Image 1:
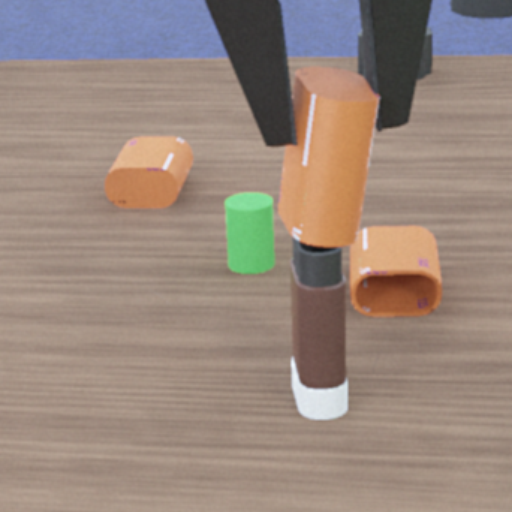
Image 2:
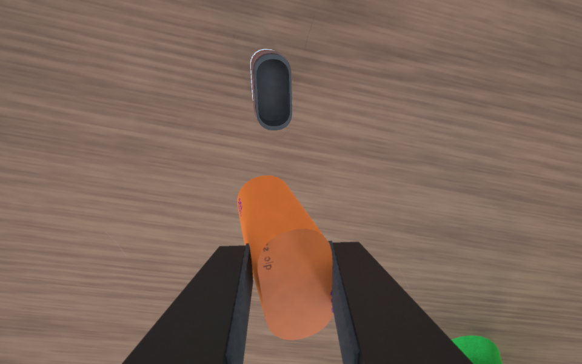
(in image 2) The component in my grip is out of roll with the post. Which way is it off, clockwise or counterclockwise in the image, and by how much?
Counterclockwise, by 5°.

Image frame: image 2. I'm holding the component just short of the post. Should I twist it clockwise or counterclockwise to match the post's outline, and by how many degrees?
Clockwise, 5 degrees.

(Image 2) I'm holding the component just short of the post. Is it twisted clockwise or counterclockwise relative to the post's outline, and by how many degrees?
Counterclockwise, 5 degrees.

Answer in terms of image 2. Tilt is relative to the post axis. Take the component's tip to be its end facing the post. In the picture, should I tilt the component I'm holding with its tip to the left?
No

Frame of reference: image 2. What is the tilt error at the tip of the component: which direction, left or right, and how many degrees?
Left, 9°

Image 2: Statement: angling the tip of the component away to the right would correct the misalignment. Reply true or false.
true

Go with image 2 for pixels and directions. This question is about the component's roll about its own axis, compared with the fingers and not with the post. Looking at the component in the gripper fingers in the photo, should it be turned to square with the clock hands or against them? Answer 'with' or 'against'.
with

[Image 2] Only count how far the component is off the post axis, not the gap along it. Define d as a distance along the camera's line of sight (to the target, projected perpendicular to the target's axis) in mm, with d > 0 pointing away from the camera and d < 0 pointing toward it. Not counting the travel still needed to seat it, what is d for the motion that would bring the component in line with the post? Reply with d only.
-33.8

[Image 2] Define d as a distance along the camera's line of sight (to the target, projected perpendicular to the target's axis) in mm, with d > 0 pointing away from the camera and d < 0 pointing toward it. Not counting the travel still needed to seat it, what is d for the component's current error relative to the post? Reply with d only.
33.8

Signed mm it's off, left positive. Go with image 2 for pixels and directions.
9.4 mm
